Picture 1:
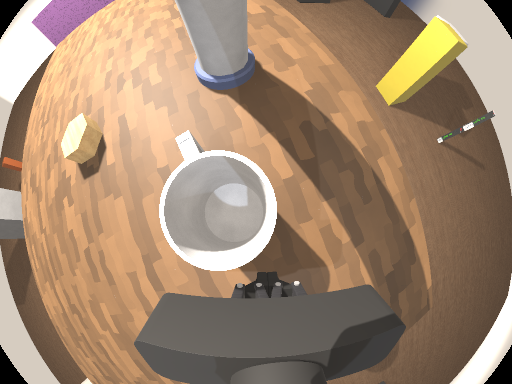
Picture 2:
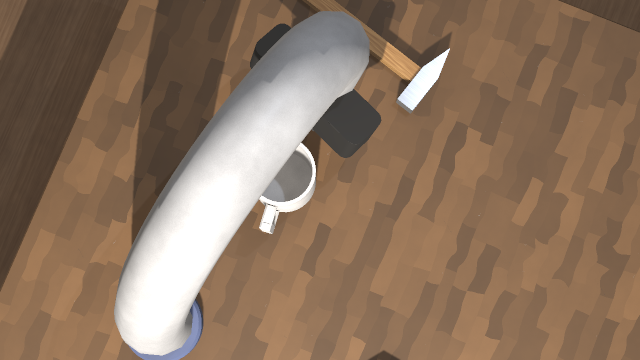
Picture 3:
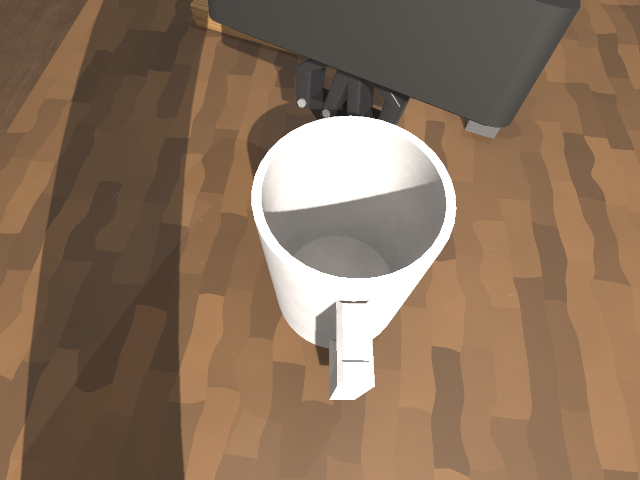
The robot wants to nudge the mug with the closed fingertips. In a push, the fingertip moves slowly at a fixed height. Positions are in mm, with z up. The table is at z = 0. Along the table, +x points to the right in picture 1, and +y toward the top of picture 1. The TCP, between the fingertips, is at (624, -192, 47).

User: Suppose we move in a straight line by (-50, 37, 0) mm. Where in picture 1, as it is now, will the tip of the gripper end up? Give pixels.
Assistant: (210, 239)

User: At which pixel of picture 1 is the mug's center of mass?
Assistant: (224, 205)

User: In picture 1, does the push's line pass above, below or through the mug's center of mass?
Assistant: Below it

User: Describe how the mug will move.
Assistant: It slides, and turns clockwise by about 30° (seen from above).

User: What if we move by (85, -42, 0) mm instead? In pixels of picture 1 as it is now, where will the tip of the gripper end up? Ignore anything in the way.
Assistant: (347, 307)

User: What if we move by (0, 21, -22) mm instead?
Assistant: (265, 252)
